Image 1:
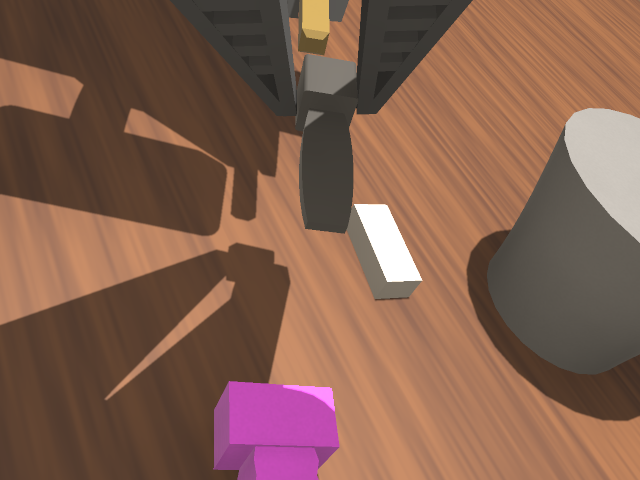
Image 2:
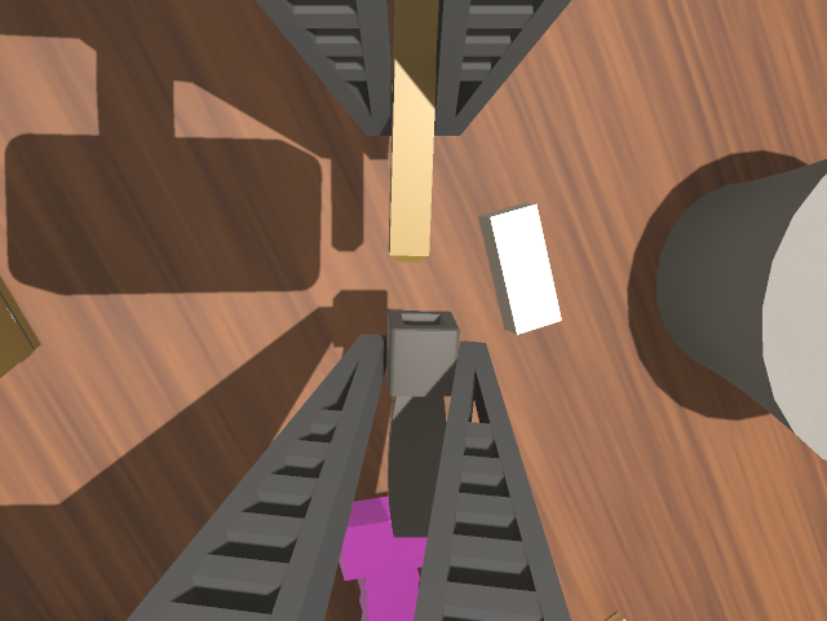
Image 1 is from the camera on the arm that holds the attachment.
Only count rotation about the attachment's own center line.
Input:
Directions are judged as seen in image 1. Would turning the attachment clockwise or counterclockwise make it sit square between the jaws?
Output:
counterclockwise

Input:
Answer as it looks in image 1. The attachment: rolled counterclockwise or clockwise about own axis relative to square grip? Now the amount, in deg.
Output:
13° clockwise

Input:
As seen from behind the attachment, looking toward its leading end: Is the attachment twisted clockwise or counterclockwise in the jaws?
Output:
clockwise

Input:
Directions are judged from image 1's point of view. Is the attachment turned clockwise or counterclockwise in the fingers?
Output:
clockwise
